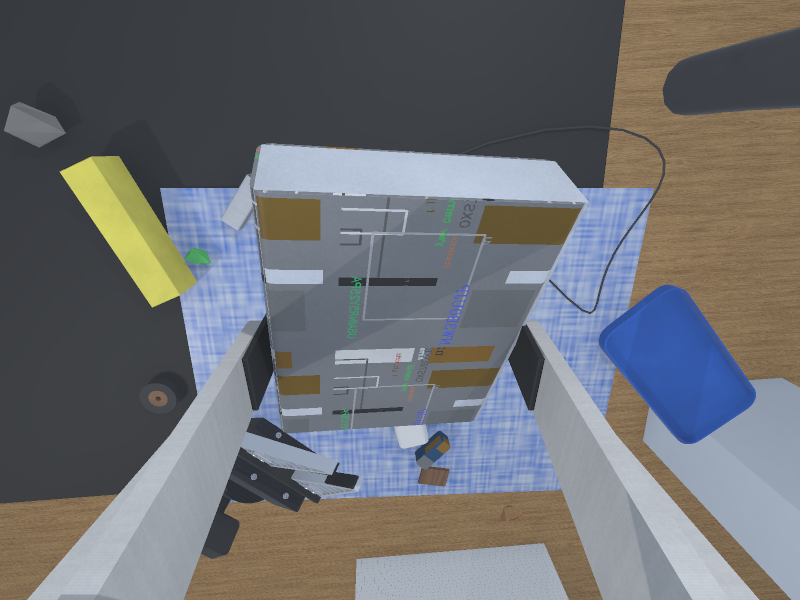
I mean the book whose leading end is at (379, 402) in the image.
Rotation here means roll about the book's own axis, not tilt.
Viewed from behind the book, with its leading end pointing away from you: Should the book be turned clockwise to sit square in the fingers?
yes
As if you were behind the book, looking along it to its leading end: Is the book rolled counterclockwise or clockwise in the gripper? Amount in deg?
counterclockwise, 8 degrees
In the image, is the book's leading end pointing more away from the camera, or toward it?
away
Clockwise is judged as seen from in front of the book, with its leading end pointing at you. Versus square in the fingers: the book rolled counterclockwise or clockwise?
clockwise
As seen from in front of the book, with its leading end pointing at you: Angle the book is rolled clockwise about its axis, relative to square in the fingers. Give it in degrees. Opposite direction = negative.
8
